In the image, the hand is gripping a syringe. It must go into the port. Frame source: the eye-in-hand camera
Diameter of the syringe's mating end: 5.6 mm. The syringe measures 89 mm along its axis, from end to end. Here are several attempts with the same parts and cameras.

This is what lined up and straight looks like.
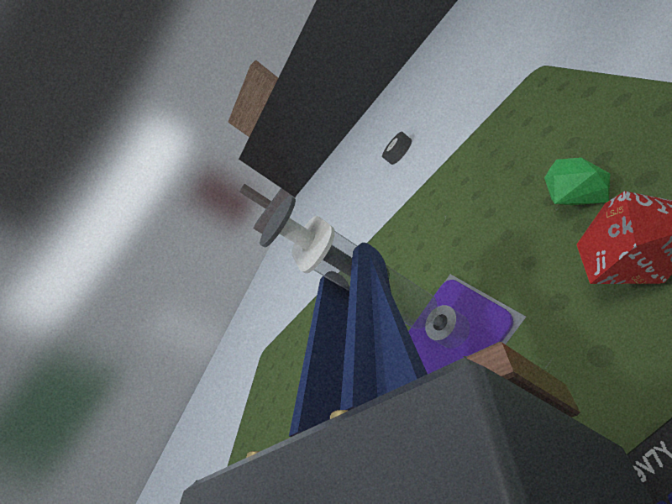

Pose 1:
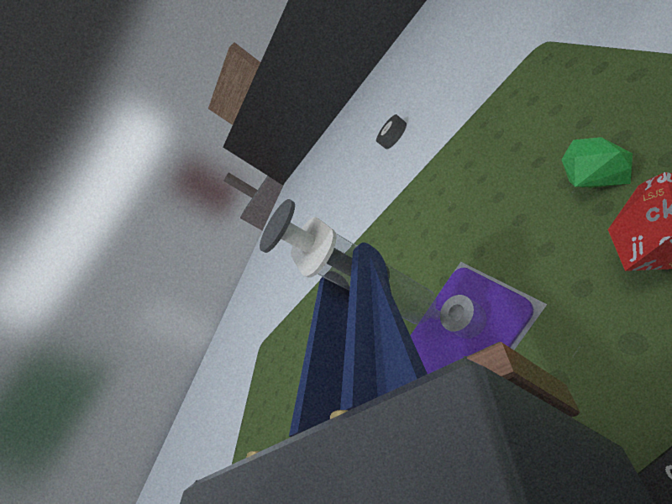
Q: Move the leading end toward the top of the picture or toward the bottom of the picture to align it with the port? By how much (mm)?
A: 5.4 mm up

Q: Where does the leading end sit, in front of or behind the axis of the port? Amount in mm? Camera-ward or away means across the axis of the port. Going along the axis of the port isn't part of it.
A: 7.8 mm behind

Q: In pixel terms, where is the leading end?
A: [437, 315]

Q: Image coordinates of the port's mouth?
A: [456, 312]

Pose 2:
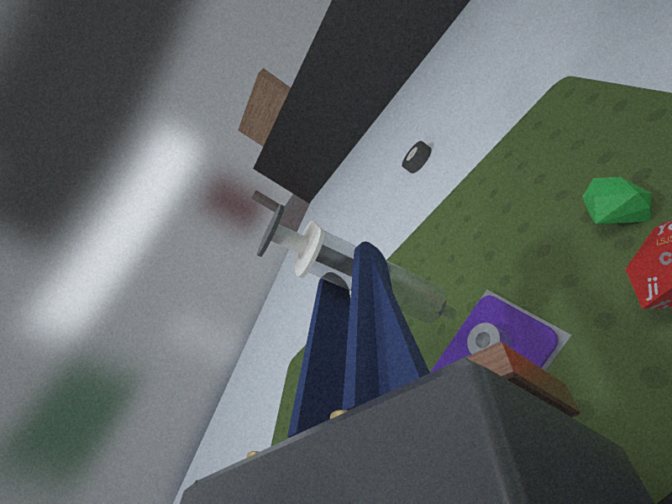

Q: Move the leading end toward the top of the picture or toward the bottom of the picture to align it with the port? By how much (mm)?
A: 3.7 mm down

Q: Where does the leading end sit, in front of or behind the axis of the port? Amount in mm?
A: 1.0 mm in front

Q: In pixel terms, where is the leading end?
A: [453, 313]

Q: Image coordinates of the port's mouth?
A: [482, 340]
